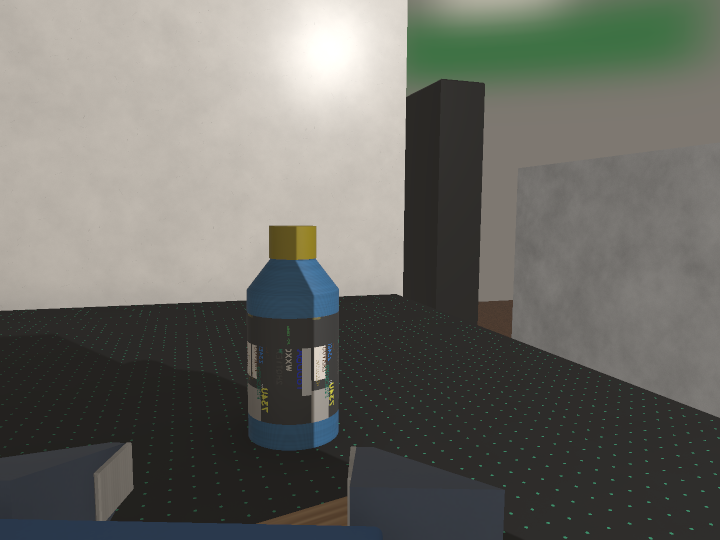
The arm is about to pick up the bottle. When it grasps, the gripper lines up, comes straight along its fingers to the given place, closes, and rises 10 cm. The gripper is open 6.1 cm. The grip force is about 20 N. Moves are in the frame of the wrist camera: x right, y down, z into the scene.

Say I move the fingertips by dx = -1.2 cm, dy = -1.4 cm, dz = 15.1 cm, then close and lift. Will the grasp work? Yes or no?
No
